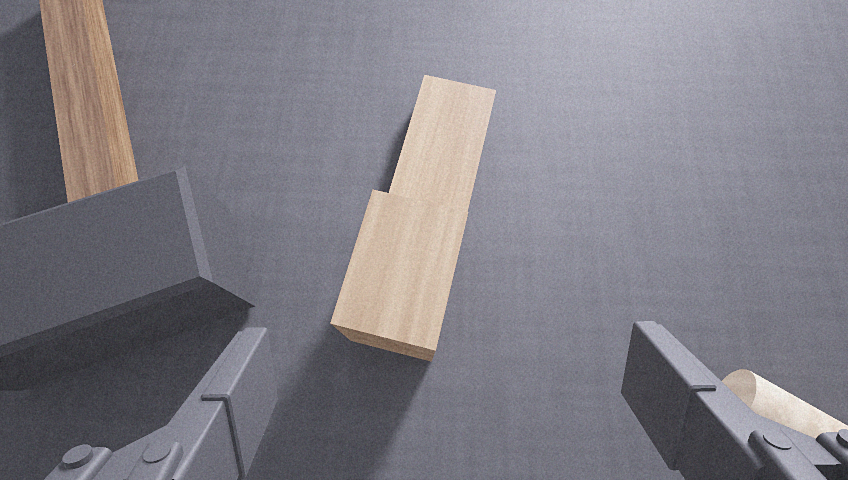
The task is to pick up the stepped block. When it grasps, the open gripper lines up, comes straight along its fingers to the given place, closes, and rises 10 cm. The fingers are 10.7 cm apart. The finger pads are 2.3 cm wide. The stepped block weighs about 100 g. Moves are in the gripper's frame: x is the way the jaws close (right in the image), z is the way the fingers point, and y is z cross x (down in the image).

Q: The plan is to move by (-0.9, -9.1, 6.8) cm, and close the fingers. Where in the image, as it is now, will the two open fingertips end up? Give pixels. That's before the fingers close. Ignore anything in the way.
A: (272, 45) and (560, 43)

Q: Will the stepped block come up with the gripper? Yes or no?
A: No

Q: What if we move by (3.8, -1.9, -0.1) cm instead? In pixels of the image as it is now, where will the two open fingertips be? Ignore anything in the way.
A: (398, 309) and (768, 303)

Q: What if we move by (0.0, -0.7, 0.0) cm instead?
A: (270, 345) and (630, 338)
